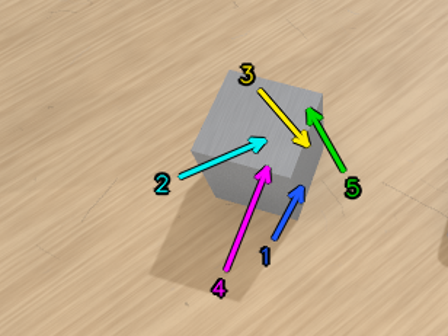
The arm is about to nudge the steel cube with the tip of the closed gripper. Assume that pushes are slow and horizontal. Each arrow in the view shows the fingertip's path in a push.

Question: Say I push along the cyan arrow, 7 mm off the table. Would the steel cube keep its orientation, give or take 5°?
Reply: No.
